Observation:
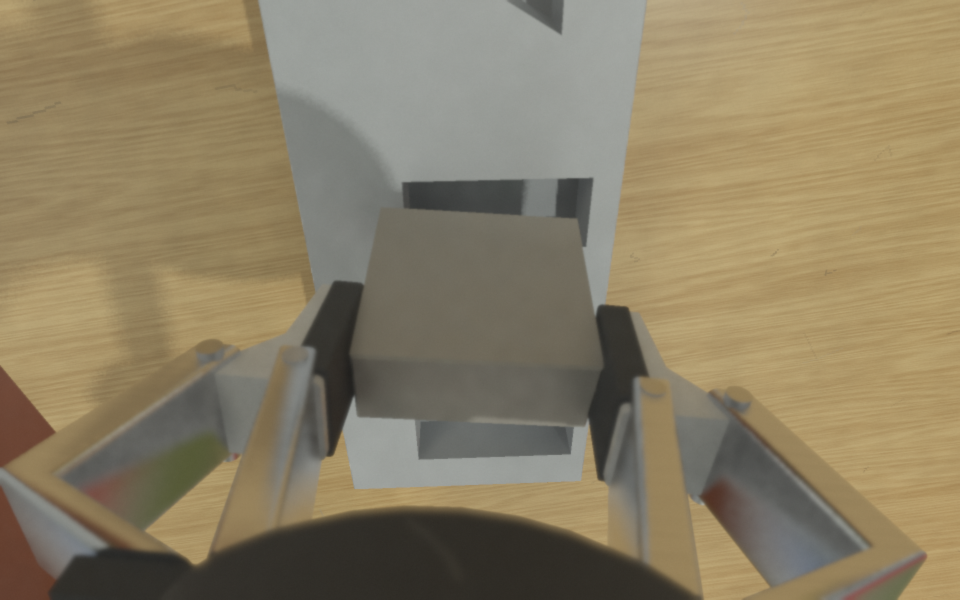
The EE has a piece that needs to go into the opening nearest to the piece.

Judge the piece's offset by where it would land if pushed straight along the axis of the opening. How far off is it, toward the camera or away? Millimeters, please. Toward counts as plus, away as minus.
-3.0 mm
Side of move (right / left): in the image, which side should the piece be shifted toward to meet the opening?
Right
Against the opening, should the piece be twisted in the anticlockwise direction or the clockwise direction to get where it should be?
anticlockwise
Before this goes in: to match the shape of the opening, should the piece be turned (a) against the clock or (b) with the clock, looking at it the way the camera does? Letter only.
a
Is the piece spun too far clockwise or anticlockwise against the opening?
clockwise
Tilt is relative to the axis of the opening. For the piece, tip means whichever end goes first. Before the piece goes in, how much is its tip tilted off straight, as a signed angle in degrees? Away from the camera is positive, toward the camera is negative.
-8°
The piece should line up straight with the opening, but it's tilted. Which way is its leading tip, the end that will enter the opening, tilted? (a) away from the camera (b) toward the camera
b
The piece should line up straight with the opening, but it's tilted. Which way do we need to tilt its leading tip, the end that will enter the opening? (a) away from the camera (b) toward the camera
a
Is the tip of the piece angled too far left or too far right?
Too far right
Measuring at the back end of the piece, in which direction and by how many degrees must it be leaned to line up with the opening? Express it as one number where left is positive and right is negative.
-3°
